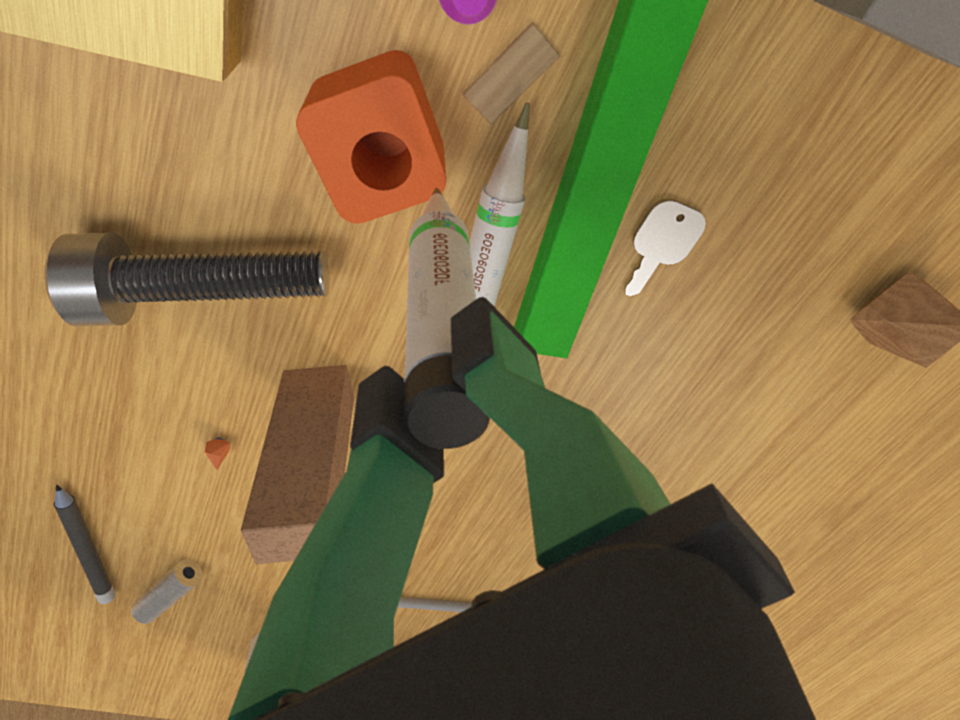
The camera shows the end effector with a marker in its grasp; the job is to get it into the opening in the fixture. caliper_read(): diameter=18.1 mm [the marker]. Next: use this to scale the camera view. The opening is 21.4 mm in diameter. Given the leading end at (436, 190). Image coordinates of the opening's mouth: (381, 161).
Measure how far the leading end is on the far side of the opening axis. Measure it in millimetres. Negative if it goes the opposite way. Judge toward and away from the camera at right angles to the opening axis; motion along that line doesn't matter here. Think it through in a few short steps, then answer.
Leading end at (436, 190), opening at (381, 161)
Gap along the axis ≈ 9.3 mm
Pushed straight in, it lands at (436, 179)
Its miss has a component of 13.9 px away from the camera
Scale that way ≈ 2.72 px/mm
Offset = 13.9 / 2.72 = 5.1 mm
Answer: 5.1
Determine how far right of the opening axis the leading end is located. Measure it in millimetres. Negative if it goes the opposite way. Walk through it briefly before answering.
Leading end at (436, 190), opening at (381, 161)
Gap along the axis ≈ 9.3 mm
Pushed straight in, it lands at (436, 179)
Its miss has a component of 55.2 px right
Scale that way ≈ 2.83 px/mm
Offset = 55.2 / 2.83 = 19.5 mm
Answer: 19.5
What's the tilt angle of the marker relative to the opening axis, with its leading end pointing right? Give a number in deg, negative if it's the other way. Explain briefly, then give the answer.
Leading end at (436, 190)
50 mm back along its center line: (439, 260)
If it were straight, that would be at (439, 260)
The difference has a component of 0.0 px right
At about 3.46 px/mm, that's 0.0 / 3.46 = 0.0 mm
Its rear end leans asin(0.0 / 50) = 0° that way
Answer: 0
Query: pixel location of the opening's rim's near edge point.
(382, 131)
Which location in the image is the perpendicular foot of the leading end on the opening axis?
(380, 172)
